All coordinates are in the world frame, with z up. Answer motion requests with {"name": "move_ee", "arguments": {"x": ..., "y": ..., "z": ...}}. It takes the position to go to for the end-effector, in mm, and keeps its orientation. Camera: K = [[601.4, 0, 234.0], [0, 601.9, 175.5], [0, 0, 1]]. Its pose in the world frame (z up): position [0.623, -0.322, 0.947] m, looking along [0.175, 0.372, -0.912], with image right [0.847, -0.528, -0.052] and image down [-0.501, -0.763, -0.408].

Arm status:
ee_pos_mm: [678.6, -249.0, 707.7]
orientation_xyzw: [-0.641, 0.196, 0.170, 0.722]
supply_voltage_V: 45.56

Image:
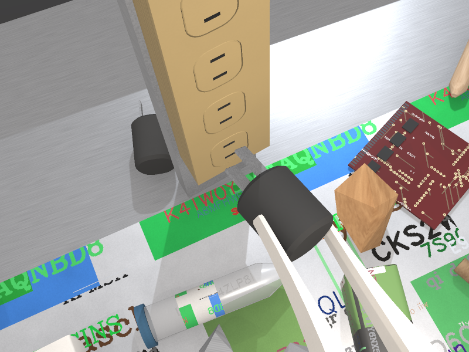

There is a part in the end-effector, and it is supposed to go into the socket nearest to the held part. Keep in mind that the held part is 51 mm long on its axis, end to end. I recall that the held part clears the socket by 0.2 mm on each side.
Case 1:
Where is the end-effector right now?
[678.6, -249.0, 707.7]
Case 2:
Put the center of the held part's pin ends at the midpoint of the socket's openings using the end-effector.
{"name": "move_ee", "arguments": {"x": 688.6, "y": -223.9, "z": 701.3}}
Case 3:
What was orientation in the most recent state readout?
[-0.641, 0.196, 0.170, 0.722]
